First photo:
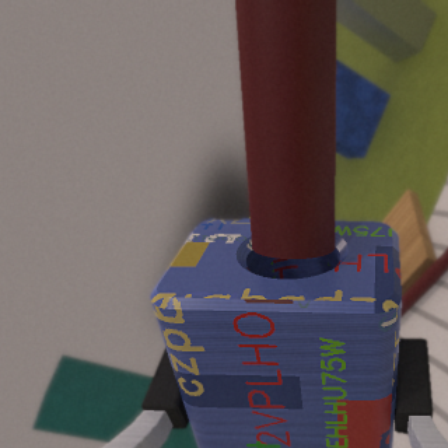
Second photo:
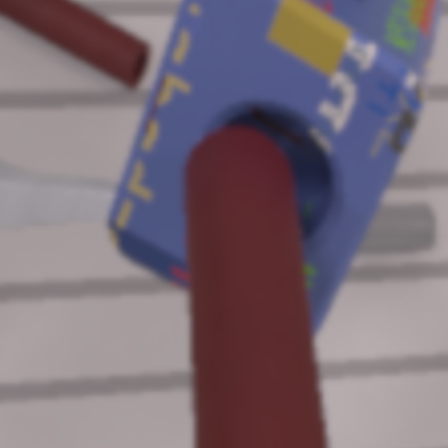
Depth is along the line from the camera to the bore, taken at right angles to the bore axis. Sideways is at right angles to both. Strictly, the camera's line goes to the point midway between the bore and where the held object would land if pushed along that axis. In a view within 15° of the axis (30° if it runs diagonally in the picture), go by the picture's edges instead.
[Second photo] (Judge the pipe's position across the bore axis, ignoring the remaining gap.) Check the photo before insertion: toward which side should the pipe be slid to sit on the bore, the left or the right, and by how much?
The right, 3.5 mm
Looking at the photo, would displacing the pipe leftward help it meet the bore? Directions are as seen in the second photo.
No
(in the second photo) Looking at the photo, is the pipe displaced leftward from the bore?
Yes
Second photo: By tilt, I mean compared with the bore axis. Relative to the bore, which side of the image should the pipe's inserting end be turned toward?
Right
